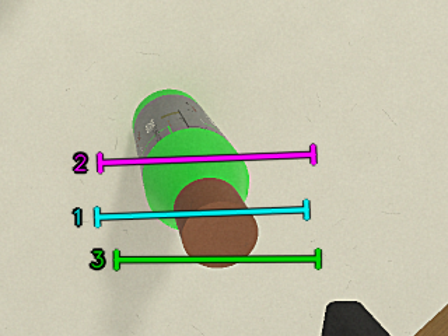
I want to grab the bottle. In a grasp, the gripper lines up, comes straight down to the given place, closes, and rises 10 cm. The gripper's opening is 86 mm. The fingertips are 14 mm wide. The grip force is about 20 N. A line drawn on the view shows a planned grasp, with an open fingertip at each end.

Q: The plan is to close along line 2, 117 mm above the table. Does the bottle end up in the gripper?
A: No.
